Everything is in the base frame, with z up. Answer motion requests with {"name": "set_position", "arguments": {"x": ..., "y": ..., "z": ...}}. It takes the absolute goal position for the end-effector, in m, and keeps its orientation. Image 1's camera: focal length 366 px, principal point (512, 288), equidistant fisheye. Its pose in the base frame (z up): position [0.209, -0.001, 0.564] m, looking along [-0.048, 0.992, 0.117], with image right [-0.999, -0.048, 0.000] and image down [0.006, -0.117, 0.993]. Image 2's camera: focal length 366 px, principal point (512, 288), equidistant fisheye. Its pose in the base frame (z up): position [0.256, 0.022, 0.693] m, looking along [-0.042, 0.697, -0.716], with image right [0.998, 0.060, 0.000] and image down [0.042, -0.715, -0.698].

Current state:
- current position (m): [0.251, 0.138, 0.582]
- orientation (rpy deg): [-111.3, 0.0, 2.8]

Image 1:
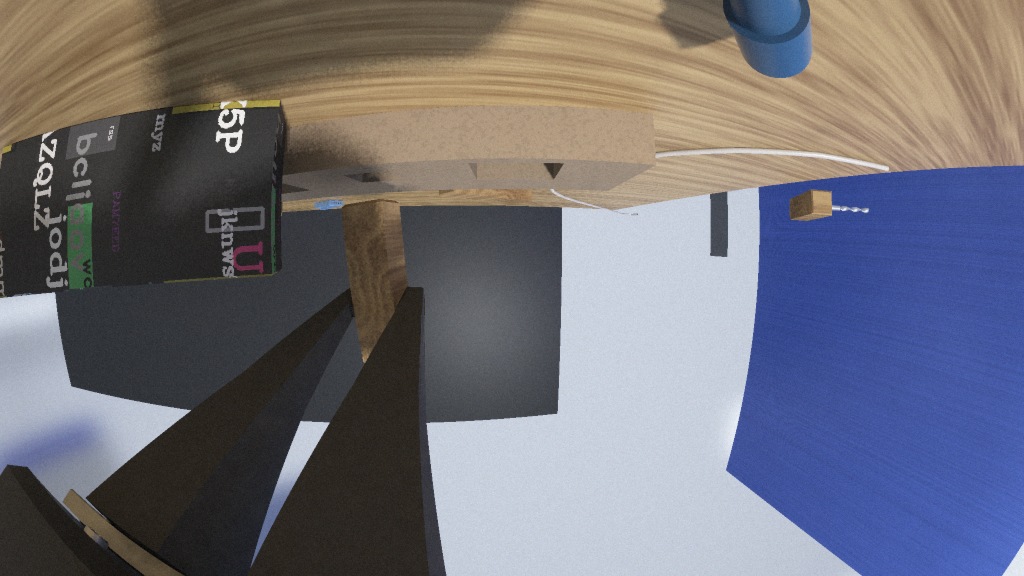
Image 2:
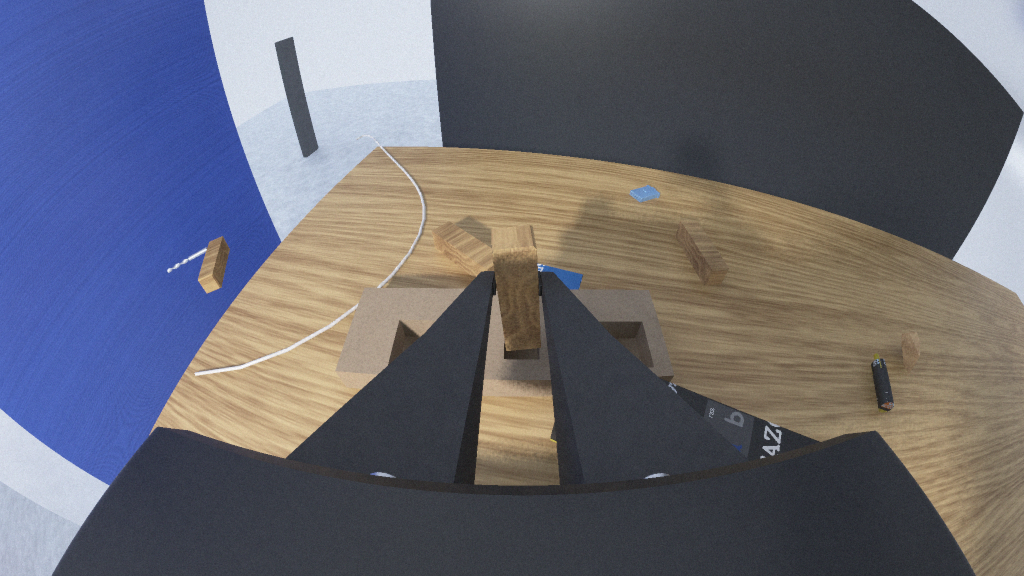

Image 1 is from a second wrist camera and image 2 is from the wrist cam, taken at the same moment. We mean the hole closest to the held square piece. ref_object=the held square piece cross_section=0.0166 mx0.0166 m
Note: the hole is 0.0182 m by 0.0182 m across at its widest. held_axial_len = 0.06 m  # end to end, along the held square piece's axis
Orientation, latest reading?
[-111.3, 0.0, 2.8]

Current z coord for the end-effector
0.582

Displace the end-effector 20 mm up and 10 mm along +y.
{"name": "set_position", "arguments": {"x": 0.251, "y": 0.148, "z": 0.602}}
